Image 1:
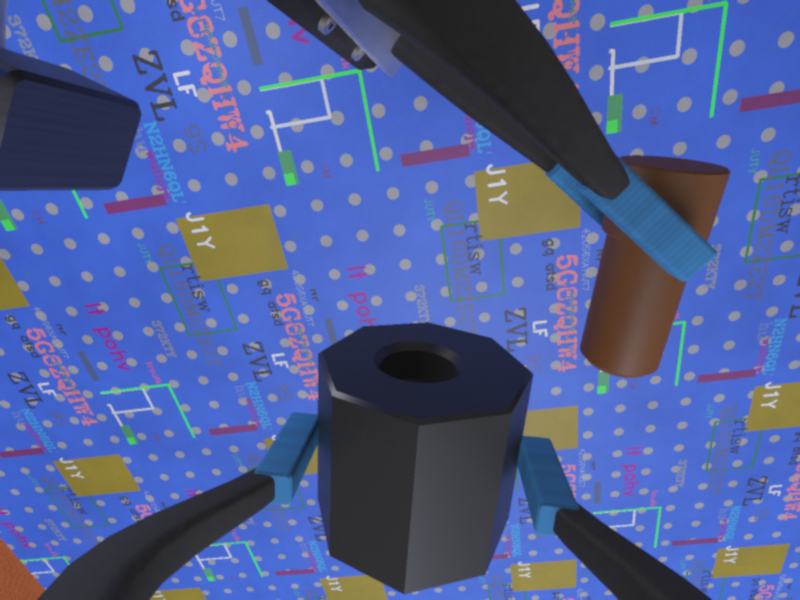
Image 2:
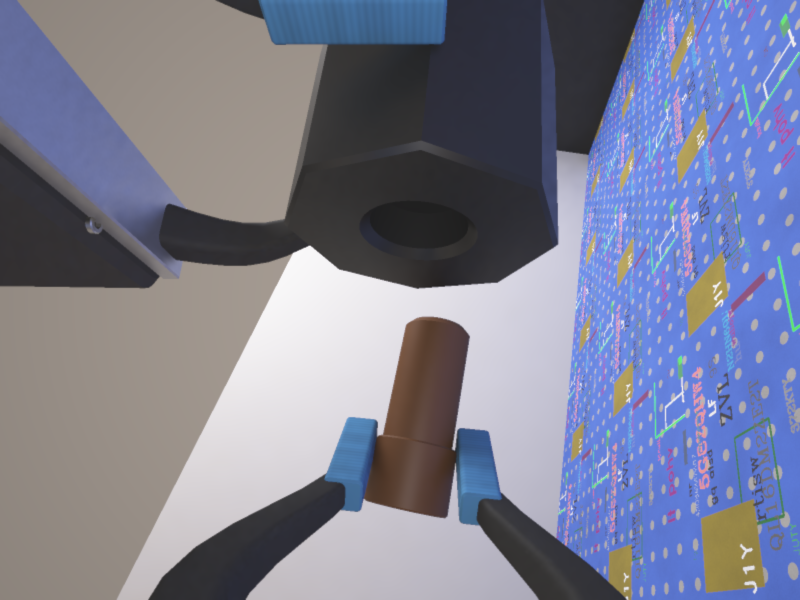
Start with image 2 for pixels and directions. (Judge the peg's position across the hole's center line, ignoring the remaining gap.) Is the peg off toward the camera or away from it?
away

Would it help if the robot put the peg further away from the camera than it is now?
No

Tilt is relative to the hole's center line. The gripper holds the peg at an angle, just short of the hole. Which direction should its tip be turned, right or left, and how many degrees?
Left, 6 degrees

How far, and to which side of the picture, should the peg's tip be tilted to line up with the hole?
6° to the left

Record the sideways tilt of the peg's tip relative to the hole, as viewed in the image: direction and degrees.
Right, 6°

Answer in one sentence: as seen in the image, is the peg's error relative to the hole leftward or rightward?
Its error is rightward.

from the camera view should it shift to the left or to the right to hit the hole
to the left
